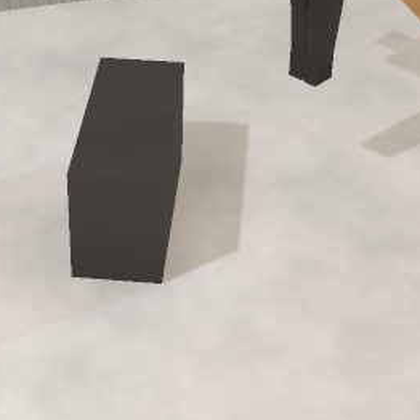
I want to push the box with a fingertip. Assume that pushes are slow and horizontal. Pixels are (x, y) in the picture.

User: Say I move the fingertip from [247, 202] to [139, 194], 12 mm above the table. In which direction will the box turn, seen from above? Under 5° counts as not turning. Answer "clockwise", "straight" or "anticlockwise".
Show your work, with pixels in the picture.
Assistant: In the picture, it goes mostly left.
The center of mass is at [129, 165]. Projected to the push's height, it's at [130, 194].
The push's line passes through the center of mass.
Pushing left, through the center of mass, slides it with almost no turn.
Answer: straight
